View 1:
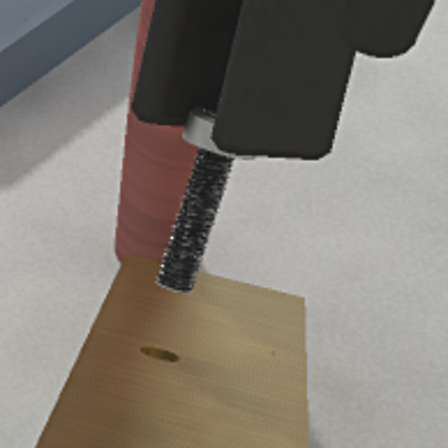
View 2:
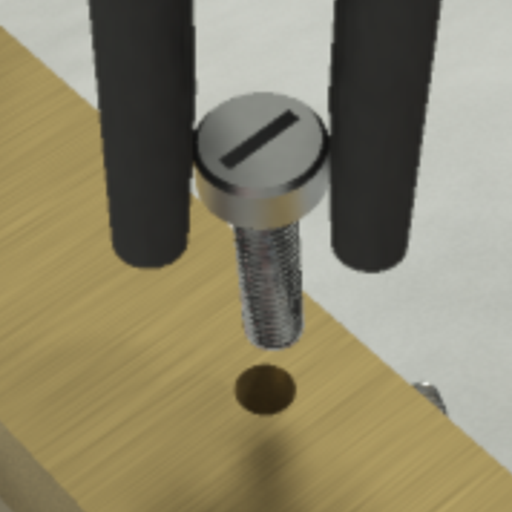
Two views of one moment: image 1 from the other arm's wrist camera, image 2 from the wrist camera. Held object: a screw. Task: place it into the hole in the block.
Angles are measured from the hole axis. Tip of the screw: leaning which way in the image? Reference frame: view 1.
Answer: Left
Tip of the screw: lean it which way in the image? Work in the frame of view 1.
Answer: Right
